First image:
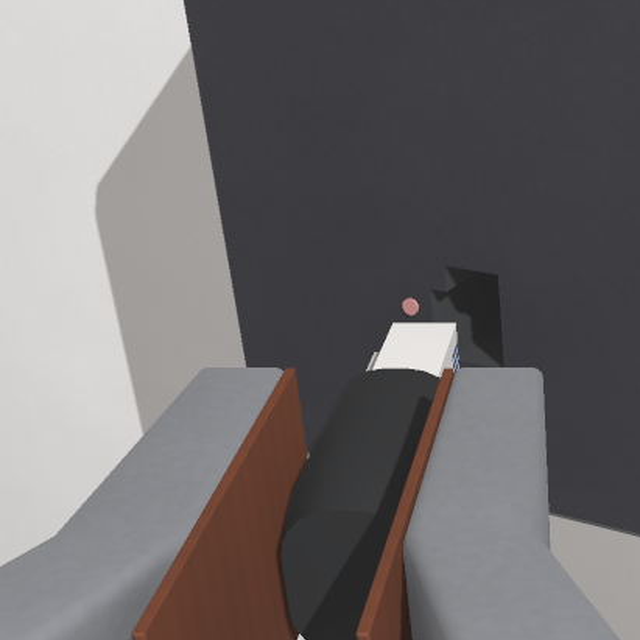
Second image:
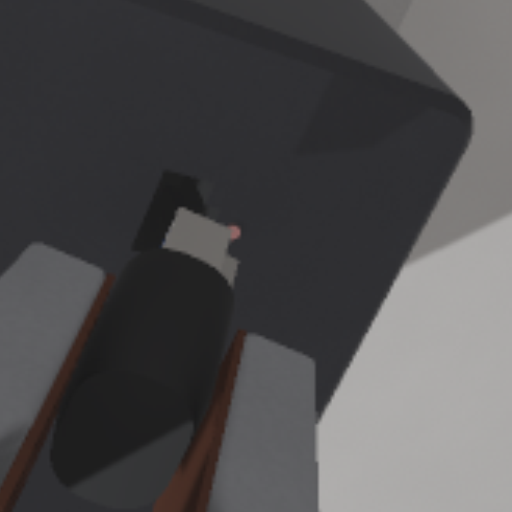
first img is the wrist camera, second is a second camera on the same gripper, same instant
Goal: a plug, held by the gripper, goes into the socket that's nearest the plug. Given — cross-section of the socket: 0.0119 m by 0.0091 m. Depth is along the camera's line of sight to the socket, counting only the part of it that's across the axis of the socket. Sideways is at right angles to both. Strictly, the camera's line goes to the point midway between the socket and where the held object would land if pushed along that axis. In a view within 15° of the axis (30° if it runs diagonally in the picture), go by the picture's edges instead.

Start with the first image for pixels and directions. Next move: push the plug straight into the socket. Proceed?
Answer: Not yet. Swing the plug's back end 14° toward the top of the picture and 18° to the far side, pivoting on its tip. Move the plug 1.5 mm toward the top of the picture. Then guide it straight in.
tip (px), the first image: (429, 371)
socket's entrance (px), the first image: (474, 317)
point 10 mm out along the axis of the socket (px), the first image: (427, 355)
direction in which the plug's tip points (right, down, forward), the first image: [0.00, -0.44, 0.90]
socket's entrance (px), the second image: (172, 216)
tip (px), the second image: (187, 258)
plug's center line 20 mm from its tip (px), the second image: (157, 341)
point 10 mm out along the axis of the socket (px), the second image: (190, 258)
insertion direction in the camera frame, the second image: [-0.36, -0.54, 0.76]
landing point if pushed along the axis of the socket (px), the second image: (166, 208)
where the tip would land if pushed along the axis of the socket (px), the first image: (484, 326)
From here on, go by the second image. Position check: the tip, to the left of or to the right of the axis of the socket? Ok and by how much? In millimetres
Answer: 0.3 mm left
